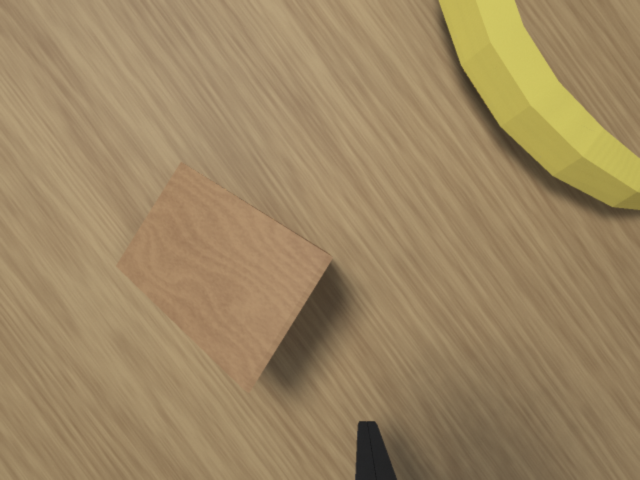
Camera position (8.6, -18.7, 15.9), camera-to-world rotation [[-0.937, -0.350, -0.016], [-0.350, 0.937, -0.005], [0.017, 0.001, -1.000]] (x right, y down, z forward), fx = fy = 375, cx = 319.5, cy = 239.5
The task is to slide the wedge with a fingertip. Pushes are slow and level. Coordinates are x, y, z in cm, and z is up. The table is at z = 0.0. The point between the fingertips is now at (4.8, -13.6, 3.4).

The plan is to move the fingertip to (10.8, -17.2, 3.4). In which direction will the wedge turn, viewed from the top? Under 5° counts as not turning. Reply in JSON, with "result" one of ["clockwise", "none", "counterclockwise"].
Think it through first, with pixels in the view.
The push goes from (366, 424) to (236, 261).
In the view, it goes mostly up.
The center of mass is at (238, 275). Projected to the push's height, it's at (226, 280).
The push's line passes right of the center of mass.
Pushing up, right of the center of mass, turns it counterclockwise.
Answer: {"result": "counterclockwise"}

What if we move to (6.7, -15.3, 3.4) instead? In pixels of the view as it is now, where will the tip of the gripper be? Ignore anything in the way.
(330, 355)

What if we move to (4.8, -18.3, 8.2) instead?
(478, 324)
